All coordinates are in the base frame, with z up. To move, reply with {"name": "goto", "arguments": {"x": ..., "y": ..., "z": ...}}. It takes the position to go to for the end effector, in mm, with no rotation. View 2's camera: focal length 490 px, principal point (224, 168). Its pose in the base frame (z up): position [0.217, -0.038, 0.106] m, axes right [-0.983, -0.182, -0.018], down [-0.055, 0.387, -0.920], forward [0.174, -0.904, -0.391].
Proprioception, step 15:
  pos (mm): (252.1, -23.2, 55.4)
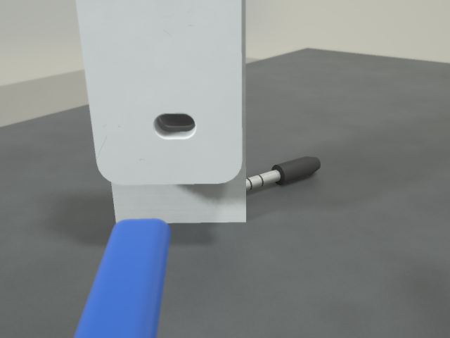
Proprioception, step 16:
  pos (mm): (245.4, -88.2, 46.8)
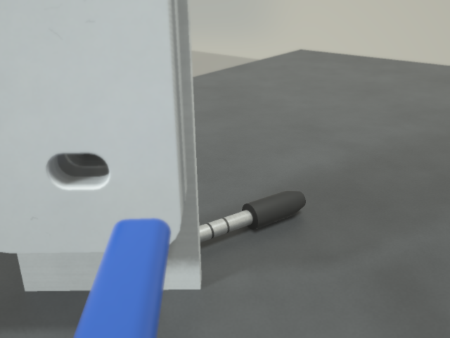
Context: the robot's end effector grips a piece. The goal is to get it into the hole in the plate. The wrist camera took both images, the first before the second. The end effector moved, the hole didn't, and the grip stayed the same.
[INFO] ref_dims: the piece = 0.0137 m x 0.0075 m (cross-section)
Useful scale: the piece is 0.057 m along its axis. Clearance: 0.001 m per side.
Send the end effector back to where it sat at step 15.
{"name": "goto", "arguments": {"x": 252.1, "y": -23.2, "z": 55.4}}
